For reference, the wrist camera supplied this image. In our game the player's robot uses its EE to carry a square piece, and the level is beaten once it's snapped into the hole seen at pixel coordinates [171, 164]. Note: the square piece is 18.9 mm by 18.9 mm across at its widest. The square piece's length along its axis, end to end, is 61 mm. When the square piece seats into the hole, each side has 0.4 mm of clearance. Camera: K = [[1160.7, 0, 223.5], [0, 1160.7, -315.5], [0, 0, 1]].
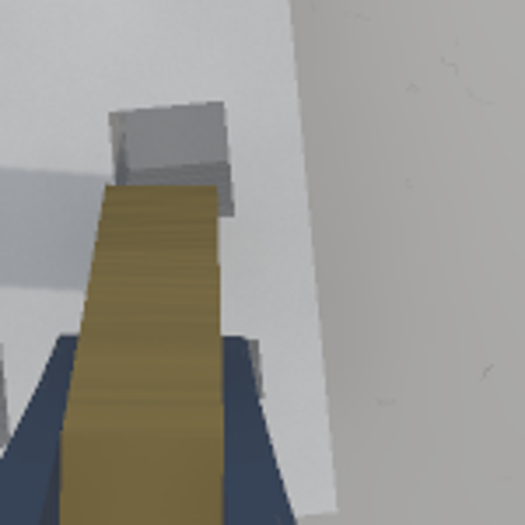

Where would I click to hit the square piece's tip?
x=160, y=239
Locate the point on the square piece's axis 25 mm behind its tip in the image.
x=154, y=329
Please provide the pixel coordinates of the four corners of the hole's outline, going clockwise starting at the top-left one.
x=108, y=112, x=224, y=100, x=235, y=216, x=119, y=227
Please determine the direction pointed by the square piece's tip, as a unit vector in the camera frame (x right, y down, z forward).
[-0.02, -0.05, 1.00]
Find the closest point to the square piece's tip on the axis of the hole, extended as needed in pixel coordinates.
x=171, y=165
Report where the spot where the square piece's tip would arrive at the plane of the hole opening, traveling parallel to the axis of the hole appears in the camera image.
x=160, y=238
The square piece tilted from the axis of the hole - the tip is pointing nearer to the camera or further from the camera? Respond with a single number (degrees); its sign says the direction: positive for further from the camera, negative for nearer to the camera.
-2
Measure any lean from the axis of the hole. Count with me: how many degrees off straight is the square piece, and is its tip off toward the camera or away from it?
2 degrees, toward the camera.
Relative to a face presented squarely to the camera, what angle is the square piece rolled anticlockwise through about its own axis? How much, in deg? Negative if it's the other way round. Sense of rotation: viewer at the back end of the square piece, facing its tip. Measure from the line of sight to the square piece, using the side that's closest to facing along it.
3
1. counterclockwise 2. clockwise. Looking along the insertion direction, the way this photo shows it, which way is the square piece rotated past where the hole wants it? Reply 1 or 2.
2
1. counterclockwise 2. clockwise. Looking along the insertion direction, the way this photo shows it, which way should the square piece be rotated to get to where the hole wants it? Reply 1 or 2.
1
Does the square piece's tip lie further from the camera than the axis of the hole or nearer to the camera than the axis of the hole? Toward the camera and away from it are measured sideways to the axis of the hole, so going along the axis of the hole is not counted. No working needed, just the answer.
Further
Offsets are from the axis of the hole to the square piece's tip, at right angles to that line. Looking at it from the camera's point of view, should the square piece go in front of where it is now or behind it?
front
